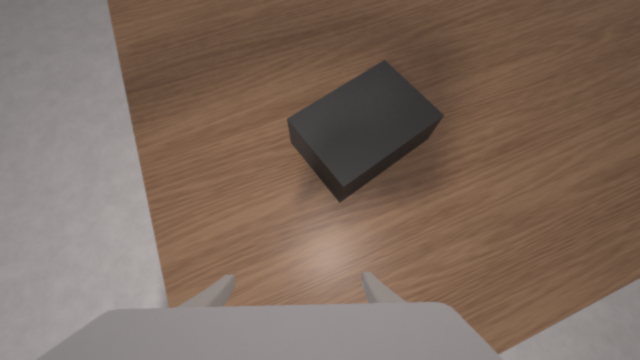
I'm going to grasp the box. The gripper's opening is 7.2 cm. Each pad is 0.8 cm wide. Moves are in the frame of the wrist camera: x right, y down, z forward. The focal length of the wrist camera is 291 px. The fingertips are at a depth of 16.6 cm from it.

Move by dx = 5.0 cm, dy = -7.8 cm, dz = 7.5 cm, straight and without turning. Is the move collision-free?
Yes.

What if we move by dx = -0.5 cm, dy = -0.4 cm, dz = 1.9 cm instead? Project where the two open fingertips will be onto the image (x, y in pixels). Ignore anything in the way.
(235, 265) and (348, 262)

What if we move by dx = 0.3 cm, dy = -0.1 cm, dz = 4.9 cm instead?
(258, 256) and (355, 254)
